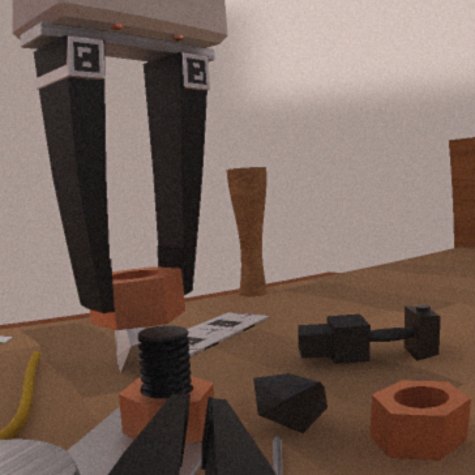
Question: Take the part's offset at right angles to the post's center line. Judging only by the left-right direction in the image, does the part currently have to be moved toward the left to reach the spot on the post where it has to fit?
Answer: No
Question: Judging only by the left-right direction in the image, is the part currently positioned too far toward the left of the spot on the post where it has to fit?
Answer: Yes
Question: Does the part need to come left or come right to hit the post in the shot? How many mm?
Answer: Right, 10.5 mm
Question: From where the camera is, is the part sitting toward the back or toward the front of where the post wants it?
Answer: back
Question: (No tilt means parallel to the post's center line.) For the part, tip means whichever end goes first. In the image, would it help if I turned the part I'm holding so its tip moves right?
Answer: No
